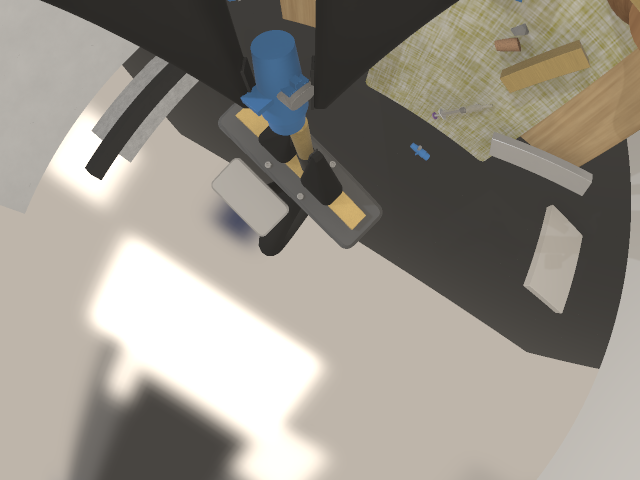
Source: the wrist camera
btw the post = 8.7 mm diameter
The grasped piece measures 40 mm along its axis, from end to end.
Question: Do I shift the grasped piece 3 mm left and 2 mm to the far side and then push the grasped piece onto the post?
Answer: Not yet. That move goes the wrong way. Tilt the grasped piece's back end 4 degrees left, pivoting on its leading end. Move the grasped piece 3 mm right and 2 mm to the far side. Then guide it straight on.

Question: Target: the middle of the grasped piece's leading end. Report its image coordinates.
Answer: (286, 119)

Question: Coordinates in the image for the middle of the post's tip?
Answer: (296, 122)

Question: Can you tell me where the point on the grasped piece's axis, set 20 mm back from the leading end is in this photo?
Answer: (280, 88)

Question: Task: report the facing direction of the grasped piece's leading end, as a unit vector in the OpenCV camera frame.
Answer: [-0.03, 0.03, 1.00]

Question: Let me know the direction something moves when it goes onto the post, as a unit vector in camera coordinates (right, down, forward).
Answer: [0.04, -0.02, 1.00]

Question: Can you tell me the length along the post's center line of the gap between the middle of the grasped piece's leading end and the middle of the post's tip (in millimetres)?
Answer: 11

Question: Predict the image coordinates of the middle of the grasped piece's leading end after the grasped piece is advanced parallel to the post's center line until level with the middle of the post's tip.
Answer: (290, 130)

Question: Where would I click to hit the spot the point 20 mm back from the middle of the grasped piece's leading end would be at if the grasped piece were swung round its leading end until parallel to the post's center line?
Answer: (276, 91)
